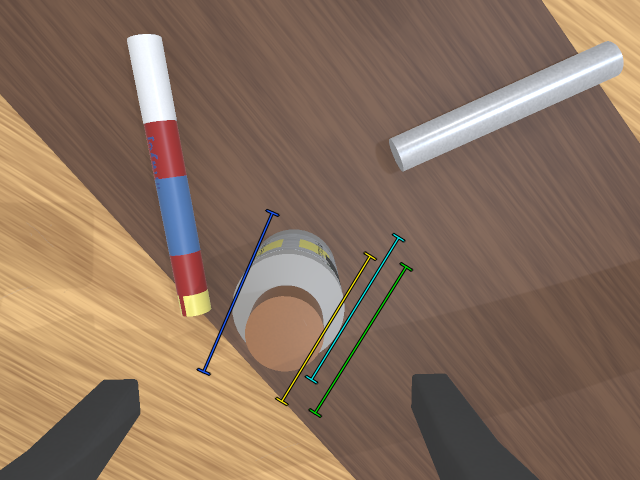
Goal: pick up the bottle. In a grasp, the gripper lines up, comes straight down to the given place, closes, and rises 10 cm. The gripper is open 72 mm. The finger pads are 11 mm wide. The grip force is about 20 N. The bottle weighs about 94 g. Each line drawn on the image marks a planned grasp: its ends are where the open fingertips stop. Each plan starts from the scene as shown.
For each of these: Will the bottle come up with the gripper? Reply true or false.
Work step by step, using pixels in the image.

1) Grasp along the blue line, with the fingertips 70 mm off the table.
Open fingertips: [203, 371] and [272, 212]
Way in: clear.
The fingers overlap it by 5 mm from their tips.
They meet a corner or a slope.
That's too steep for friction to hold.
Answer: false

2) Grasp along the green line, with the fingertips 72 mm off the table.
Open fingertips: [315, 413] and [406, 266]
Way in: clear.
Between the pads: nothing. They close 7 mm to the side of it.
Answer: false
